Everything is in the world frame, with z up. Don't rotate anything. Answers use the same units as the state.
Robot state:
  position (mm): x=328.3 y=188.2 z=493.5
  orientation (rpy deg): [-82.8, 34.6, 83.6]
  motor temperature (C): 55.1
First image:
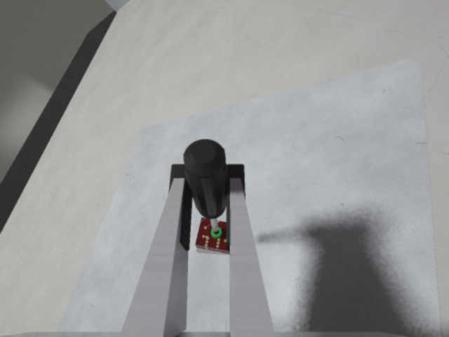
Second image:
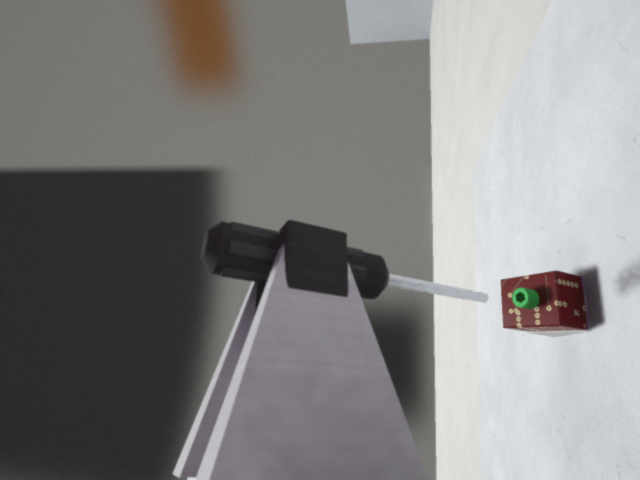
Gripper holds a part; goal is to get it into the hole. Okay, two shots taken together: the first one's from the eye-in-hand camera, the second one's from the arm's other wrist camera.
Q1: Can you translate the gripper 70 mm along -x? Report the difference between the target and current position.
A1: x=-70.0 y=0.0 z=0.0
